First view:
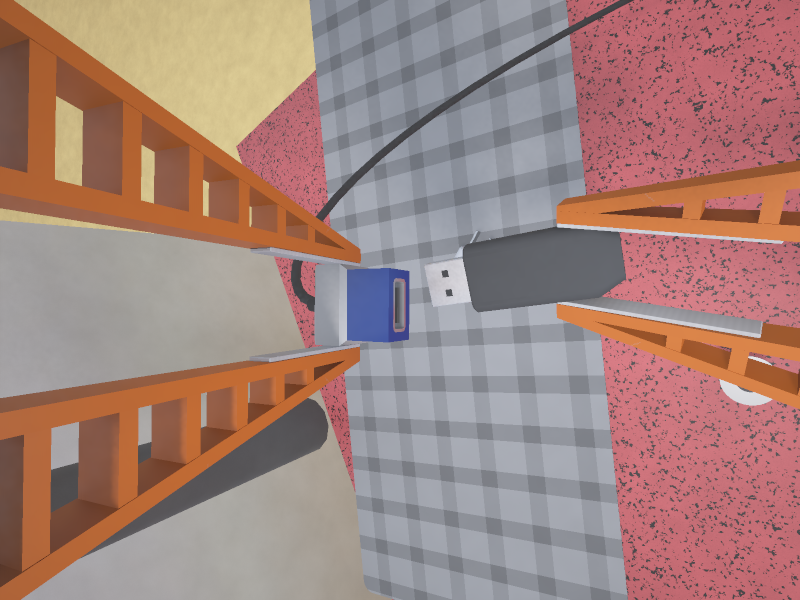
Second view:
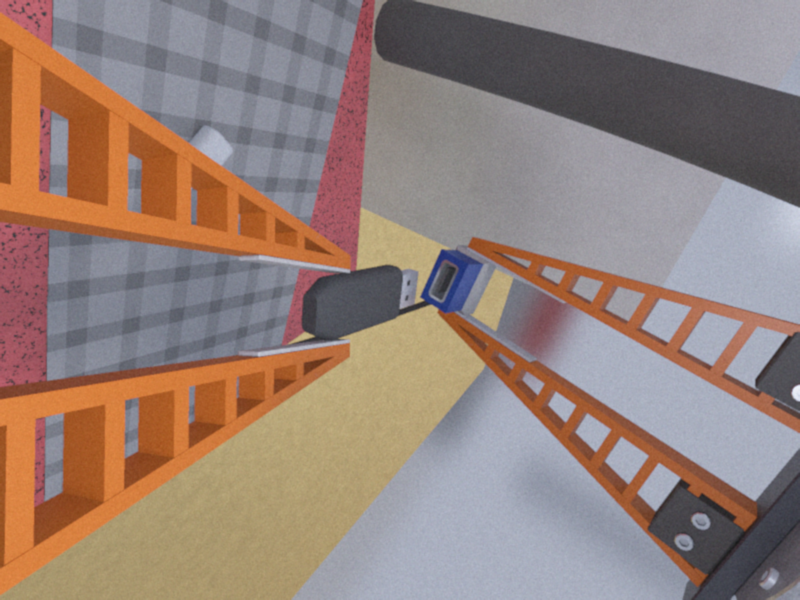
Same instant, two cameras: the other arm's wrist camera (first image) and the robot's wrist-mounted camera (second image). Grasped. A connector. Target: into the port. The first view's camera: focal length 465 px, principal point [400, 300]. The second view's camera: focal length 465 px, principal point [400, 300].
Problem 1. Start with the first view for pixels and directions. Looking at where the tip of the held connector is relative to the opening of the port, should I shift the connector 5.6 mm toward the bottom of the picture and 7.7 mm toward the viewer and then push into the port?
Not yet. Swing the connector's tail end 7° toward the bottom of the picture, pivoting on its tip. Twist it 14° clockwise, as seen from its tail end. Then make that move, and guide it straight in.
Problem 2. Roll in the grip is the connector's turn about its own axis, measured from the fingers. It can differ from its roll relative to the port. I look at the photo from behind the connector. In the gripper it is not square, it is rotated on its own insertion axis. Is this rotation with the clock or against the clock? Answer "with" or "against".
with
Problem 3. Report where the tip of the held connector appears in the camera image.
[430, 284]
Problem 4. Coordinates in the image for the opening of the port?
[399, 305]
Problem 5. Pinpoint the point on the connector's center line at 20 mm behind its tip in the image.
[501, 273]
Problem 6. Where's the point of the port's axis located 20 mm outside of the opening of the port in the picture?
[470, 305]
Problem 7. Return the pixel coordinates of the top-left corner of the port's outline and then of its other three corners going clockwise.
[394, 281], [404, 282], [403, 328], [394, 329]
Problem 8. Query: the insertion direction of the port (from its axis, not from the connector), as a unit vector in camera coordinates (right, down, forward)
[-0.88, 0.00, 0.47]
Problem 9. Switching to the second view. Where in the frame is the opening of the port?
[443, 281]
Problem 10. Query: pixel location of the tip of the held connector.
[411, 286]
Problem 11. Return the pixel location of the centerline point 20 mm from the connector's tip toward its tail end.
[375, 295]
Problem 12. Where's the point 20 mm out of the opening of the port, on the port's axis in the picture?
[413, 283]
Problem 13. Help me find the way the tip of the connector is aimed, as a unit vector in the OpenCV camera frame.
[0.59, -0.17, 0.79]
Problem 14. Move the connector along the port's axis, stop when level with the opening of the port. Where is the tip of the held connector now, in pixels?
[420, 285]
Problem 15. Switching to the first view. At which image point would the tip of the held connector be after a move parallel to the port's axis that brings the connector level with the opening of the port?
[412, 285]
